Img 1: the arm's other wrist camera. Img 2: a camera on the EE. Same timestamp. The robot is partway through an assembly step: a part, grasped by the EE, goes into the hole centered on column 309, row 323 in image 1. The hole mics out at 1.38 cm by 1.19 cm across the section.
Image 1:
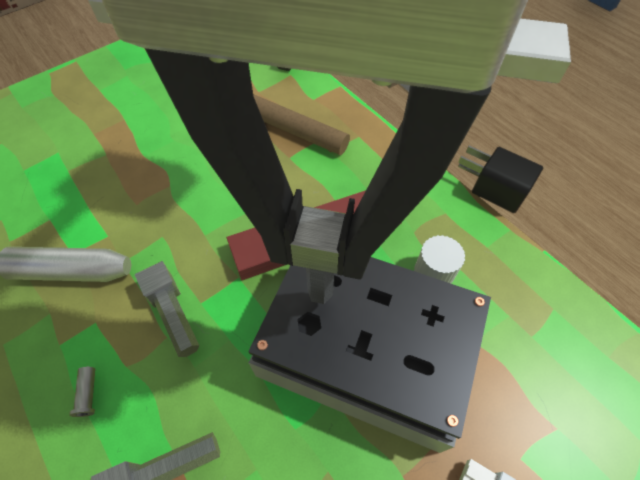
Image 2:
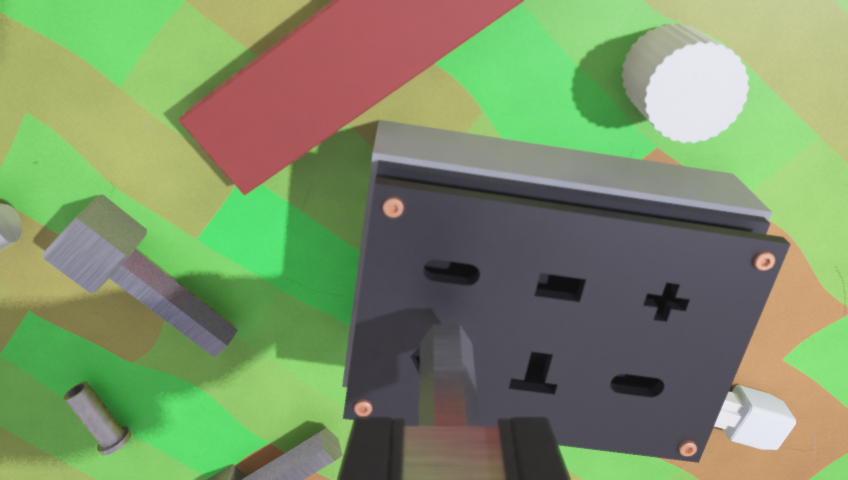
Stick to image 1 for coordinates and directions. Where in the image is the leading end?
[320, 292]
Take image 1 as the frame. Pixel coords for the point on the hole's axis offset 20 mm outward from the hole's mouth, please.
[308, 309]
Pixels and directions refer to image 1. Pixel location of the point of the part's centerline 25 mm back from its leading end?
[320, 270]
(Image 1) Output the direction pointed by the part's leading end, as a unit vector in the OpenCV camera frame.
[0.01, 0.51, 0.86]
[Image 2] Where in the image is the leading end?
[446, 343]
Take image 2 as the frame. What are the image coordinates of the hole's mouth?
[434, 359]
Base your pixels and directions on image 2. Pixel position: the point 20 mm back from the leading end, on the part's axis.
[448, 391]
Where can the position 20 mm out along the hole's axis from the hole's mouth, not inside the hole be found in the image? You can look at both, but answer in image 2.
[435, 404]
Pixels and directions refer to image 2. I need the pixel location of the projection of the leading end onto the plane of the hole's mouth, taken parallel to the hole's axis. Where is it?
[445, 318]
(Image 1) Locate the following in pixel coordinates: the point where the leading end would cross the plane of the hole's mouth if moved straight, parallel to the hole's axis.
[320, 301]
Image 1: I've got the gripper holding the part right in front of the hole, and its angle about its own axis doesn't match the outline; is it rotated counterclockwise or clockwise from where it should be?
It's rotated 9° counterclockwise from where it should be.
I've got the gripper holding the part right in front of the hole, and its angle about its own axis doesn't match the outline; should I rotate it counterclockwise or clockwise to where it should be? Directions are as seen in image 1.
Rotate it 9° clockwise.
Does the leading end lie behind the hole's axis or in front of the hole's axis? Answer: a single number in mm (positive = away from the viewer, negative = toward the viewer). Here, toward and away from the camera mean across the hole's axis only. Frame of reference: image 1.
12.3
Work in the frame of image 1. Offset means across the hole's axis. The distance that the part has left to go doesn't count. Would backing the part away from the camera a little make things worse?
Yes
